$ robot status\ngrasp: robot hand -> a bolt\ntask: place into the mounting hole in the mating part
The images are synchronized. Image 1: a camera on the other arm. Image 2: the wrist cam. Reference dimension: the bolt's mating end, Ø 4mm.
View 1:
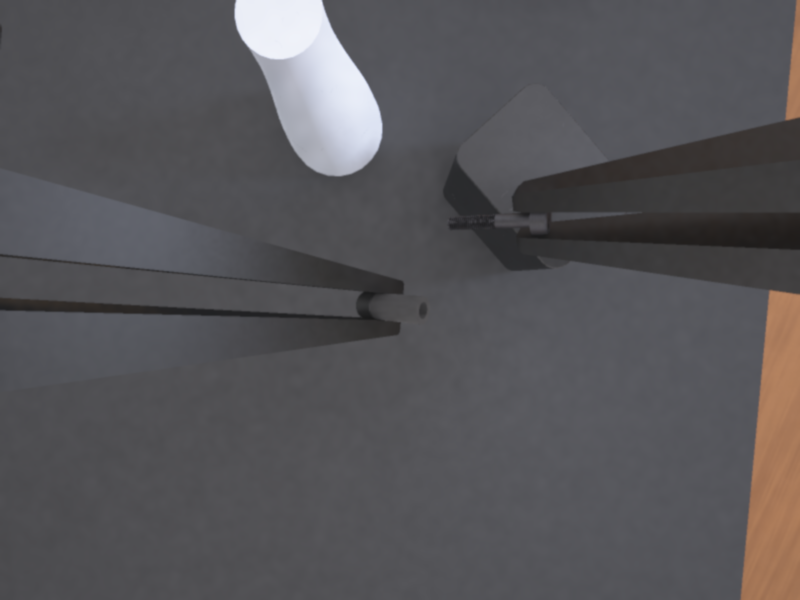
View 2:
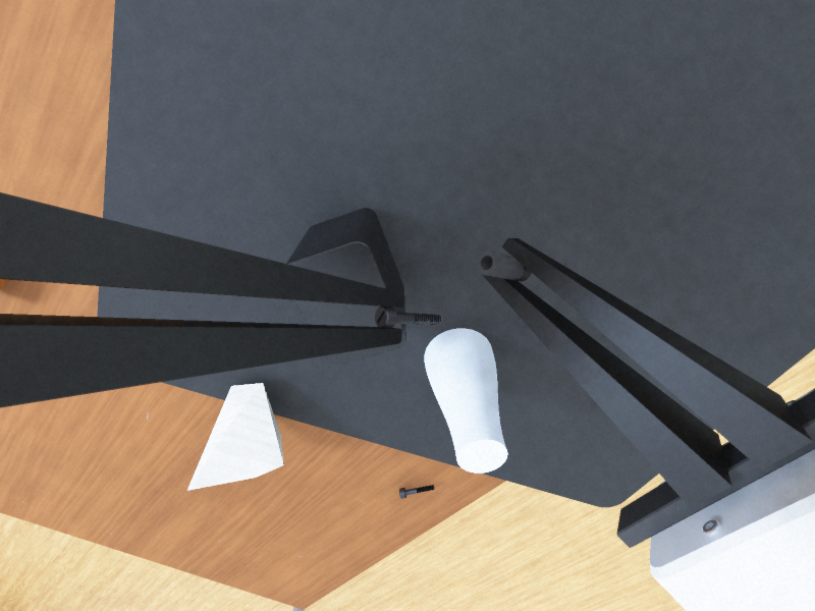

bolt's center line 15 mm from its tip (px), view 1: (500, 221)
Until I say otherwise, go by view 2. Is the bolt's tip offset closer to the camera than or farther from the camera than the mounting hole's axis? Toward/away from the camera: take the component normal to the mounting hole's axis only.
farther
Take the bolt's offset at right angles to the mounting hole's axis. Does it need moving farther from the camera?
No.
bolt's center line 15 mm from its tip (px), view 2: (408, 318)
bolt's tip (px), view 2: (438, 319)
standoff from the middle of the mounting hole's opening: 8.3 mm
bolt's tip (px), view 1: (450, 223)
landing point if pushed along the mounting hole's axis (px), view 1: (425, 224)
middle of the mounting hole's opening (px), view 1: (423, 310)
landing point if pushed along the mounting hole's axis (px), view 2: (453, 320)
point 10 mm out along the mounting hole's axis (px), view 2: (468, 258)
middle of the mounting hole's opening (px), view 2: (486, 262)
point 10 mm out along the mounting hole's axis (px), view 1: (452, 313)
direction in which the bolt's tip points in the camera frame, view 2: [0.76, 0.06, 0.65]
